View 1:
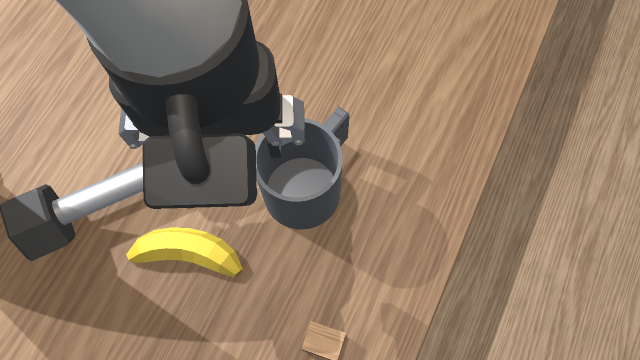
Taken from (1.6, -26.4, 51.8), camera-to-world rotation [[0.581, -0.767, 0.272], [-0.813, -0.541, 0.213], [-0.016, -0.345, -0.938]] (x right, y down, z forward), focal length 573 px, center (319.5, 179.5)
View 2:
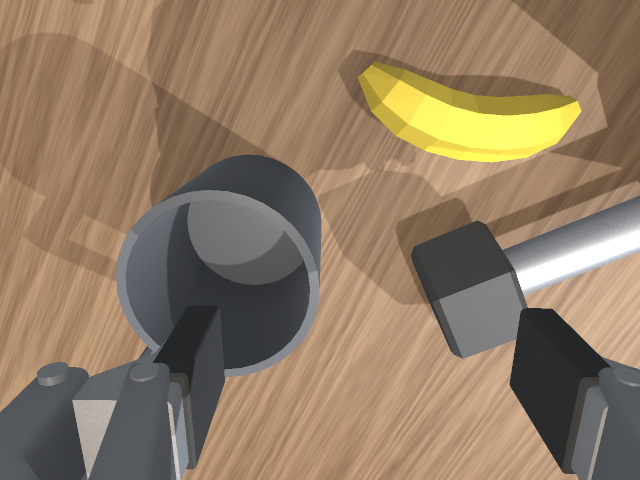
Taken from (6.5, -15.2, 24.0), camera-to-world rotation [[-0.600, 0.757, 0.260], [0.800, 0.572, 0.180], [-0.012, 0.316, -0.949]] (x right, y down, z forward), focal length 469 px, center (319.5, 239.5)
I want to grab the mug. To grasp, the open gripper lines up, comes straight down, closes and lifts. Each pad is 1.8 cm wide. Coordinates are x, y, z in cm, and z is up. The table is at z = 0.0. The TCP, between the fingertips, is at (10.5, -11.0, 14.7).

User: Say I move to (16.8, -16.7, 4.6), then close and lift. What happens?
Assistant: It's held firmly, and lifts cleanly.

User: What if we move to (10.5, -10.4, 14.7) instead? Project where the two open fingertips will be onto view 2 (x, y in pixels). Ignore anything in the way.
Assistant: (243, 360) and (531, 362)

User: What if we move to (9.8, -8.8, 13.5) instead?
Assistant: (317, 348) and (576, 350)

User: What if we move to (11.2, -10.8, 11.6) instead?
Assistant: (237, 312) and (462, 314)

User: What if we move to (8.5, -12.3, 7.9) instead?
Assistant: (263, 183) and (453, 184)

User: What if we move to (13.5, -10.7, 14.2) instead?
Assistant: (172, 424) and (431, 427)

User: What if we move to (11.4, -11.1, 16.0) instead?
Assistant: (182, 406) and (503, 410)

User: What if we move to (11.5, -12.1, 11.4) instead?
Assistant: (194, 290) and (419, 292)
